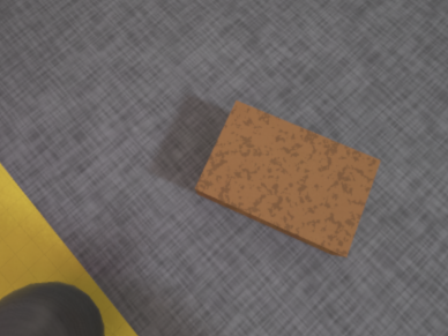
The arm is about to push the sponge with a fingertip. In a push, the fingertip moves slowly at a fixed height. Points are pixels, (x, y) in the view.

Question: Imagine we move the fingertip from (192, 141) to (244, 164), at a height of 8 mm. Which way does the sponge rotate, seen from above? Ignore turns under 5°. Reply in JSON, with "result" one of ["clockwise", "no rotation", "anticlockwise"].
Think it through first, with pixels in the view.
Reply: In the view, it goes mostly right.
The center of mass is at (284, 178).
The push's line passes through the center of mass.
Pushing right, through the center of mass, slides it with almost no turn.
Answer: {"result": "no rotation"}
